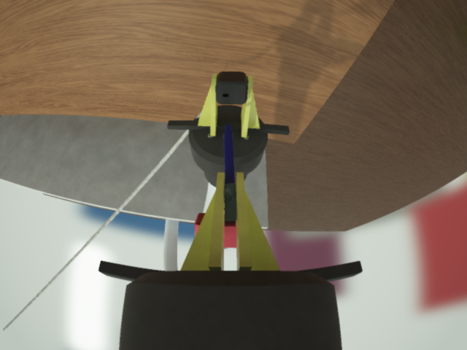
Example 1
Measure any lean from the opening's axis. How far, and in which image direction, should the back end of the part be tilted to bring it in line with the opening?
3° to the left
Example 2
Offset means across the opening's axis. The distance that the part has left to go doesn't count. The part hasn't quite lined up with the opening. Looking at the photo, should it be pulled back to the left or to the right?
It should be pulled back to the left.
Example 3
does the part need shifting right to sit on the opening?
no
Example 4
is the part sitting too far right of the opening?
yes
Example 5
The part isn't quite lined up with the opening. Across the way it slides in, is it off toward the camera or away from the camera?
away
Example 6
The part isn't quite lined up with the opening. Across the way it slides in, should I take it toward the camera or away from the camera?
toward
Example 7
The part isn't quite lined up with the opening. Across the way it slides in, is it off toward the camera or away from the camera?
away
